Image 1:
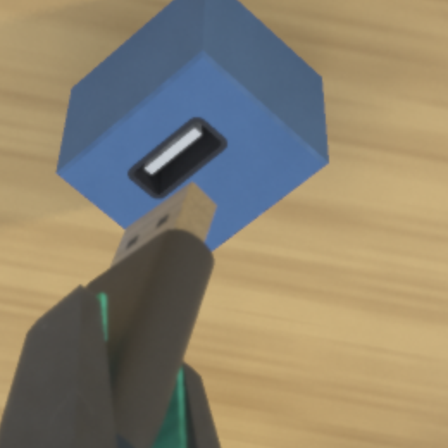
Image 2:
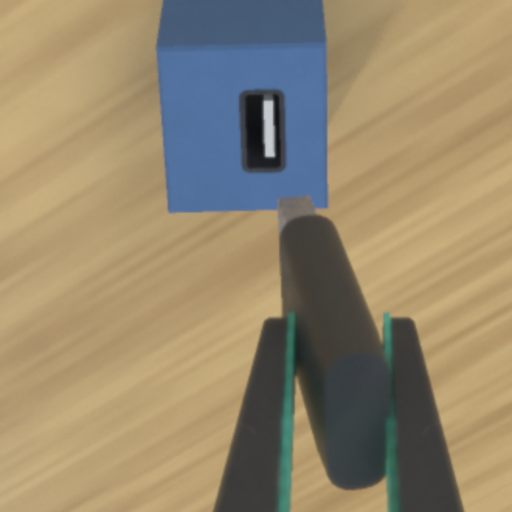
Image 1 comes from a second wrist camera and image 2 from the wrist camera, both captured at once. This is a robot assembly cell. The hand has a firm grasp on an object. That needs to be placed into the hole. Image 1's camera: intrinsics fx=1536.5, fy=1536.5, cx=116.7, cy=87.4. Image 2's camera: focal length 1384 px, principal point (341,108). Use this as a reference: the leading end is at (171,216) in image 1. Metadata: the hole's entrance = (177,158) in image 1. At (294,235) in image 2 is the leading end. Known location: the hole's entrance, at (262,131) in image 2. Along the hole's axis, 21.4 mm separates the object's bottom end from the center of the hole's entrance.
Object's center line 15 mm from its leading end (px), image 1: (142,292)
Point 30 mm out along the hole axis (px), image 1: (167,299)
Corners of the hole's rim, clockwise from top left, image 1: (131,173), (197,120), (223,143), (158,195)
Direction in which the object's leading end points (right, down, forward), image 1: [0.25, -0.51, 0.83]
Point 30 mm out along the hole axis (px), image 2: (263,246)
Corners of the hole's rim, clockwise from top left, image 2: (244,94), (279,93), (281,167), (247,168)
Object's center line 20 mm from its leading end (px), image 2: (319,308)
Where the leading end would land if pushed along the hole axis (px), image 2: (291,155)
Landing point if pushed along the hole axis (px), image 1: (177,121)
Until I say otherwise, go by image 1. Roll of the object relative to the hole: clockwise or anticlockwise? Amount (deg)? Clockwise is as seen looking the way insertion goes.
0 degrees
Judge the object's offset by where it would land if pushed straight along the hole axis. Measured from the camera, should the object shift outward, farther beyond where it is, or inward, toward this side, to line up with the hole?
Outward
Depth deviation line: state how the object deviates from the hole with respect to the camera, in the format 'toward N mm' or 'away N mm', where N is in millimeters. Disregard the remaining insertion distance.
toward 6.0 mm
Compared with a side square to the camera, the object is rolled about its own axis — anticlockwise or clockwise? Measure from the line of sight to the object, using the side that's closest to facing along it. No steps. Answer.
Clockwise
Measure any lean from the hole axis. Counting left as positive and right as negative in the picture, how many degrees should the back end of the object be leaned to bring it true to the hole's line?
-10°
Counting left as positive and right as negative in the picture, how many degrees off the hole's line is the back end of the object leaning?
10°
